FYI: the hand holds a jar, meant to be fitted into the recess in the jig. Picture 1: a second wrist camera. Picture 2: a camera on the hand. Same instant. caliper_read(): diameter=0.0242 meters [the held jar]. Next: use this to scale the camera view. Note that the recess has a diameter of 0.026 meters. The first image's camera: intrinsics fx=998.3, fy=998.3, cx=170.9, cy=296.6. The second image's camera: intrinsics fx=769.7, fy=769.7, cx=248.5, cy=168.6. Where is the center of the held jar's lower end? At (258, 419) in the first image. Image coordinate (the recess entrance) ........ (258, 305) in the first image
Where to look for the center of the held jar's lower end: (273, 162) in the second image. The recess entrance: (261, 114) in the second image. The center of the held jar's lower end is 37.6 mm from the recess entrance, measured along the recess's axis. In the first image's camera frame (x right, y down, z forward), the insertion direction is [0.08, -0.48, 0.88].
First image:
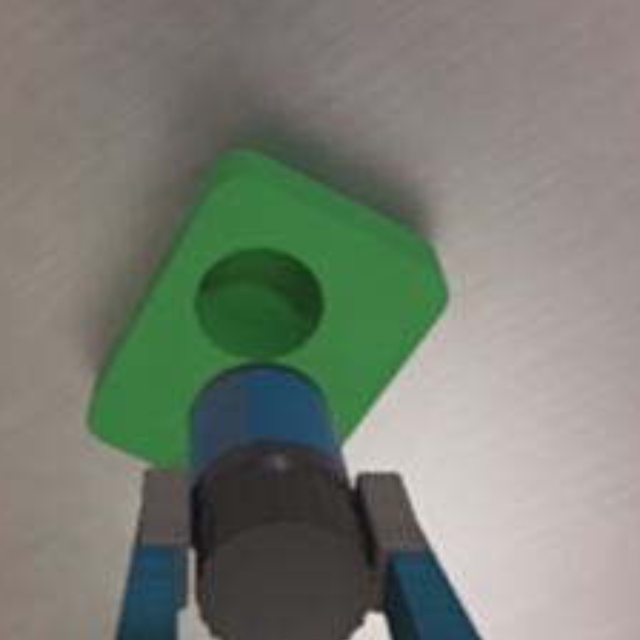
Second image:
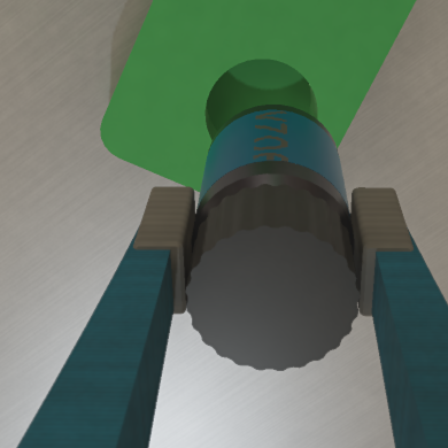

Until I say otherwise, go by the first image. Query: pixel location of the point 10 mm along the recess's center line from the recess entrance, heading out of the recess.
(258, 330)
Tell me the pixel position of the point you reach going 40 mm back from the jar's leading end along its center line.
(281, 573)
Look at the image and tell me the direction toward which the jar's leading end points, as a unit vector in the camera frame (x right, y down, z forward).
[0.00, -0.39, 0.92]
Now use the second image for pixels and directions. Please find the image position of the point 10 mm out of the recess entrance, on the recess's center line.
(264, 126)
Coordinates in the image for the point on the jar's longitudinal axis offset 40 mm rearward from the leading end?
(272, 283)
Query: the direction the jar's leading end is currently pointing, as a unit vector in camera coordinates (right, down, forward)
[0.03, -0.42, 0.91]
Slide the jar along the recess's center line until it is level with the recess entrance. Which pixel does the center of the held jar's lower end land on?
(261, 109)
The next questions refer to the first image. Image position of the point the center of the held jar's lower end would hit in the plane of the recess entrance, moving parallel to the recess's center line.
(258, 311)
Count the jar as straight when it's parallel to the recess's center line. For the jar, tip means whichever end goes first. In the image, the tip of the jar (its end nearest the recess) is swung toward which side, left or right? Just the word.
left
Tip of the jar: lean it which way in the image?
Right
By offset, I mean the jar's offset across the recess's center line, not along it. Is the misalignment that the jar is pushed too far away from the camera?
Yes
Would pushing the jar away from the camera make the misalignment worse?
Yes
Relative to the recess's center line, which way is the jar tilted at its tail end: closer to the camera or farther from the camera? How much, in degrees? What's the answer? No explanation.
closer, 5.2°
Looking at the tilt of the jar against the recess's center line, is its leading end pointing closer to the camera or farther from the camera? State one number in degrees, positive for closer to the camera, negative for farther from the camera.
-5.2
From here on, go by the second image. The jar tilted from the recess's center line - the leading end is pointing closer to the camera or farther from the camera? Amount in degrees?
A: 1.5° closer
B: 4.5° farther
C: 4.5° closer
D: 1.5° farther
C
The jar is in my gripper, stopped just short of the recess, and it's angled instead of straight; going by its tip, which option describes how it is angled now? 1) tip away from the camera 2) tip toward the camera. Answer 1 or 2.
2
